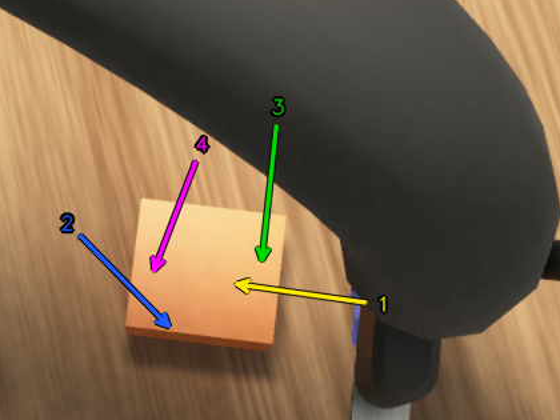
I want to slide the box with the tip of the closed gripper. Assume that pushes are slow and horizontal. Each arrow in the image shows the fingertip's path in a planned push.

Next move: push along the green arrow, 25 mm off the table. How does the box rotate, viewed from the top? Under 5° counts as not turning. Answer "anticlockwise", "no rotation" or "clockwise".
clockwise
